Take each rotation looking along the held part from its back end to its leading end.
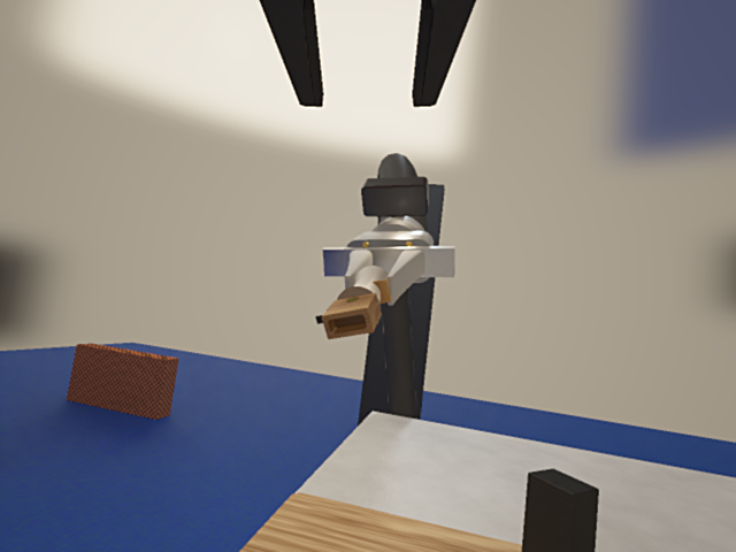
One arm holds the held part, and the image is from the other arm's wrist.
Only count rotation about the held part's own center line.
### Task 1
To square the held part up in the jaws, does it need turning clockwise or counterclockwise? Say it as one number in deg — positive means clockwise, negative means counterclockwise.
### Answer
-12

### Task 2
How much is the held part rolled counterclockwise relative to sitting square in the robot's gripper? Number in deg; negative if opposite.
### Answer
-12
